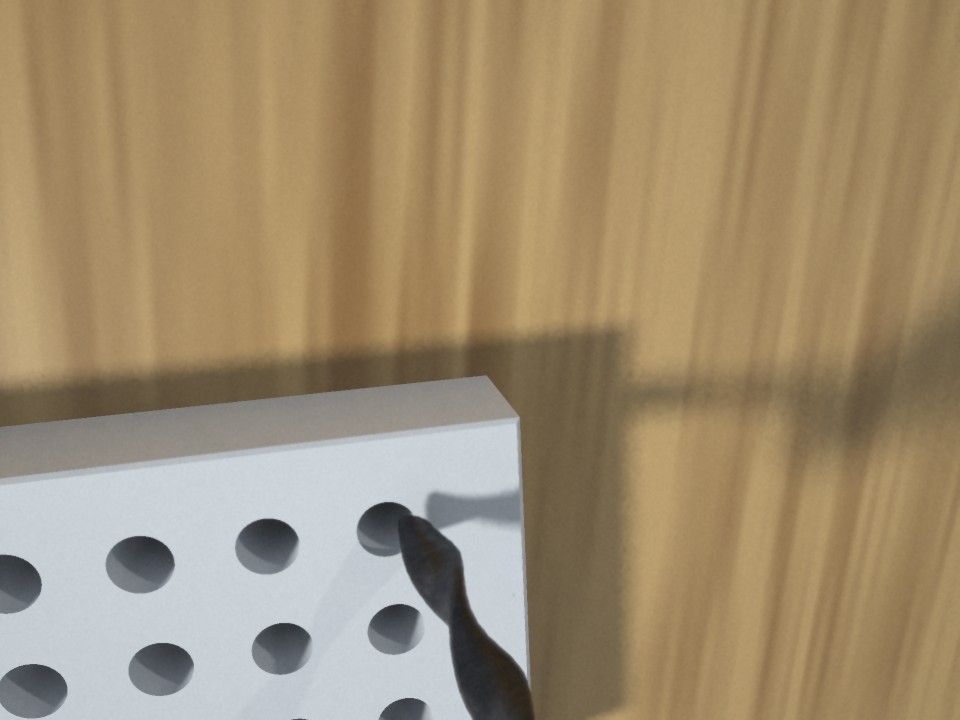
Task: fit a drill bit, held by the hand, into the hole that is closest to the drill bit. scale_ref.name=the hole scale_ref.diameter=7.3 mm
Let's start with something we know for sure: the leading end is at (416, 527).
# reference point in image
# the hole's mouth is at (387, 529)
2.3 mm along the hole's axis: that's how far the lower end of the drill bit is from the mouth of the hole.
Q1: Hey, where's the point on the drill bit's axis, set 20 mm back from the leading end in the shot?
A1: (487, 673)
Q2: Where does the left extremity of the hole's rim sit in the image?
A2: (357, 536)
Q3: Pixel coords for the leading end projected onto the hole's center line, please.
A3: (388, 538)
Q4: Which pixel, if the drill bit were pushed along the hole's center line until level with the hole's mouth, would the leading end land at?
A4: (414, 518)
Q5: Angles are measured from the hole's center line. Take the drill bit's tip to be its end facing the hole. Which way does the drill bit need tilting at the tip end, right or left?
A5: Right
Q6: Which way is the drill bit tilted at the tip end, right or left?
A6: Left
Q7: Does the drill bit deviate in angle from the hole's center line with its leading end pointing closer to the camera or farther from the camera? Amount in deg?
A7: closer, 21°
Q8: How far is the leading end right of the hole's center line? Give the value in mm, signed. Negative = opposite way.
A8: 3.5
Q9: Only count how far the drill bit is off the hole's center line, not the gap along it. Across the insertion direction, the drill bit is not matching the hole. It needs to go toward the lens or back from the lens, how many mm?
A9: Back from the lens, 0.7 mm.
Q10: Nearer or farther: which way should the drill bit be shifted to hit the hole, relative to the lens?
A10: Farther
